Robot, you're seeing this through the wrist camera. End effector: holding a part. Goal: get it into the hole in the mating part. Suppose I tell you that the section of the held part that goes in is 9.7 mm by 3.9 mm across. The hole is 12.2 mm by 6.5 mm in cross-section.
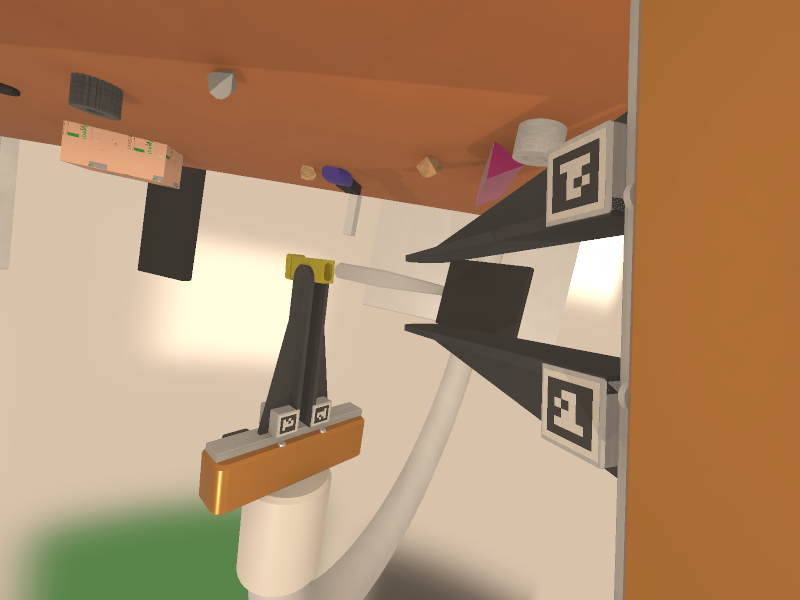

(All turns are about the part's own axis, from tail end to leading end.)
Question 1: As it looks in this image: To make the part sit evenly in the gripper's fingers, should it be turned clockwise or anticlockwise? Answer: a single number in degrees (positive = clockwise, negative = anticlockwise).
-10
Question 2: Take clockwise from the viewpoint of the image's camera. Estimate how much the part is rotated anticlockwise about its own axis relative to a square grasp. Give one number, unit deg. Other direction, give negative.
-10
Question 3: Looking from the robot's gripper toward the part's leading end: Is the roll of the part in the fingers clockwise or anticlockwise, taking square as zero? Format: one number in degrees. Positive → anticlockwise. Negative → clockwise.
-10
